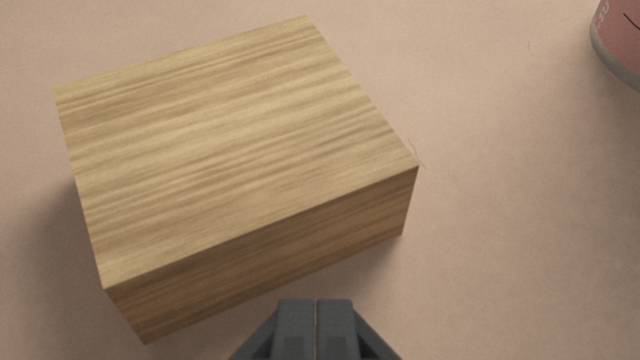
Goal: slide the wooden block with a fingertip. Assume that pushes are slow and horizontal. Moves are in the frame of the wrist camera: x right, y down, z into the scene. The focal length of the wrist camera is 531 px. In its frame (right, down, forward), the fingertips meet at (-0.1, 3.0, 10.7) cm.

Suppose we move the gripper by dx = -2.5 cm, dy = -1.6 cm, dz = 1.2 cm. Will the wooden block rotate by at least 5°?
Yes
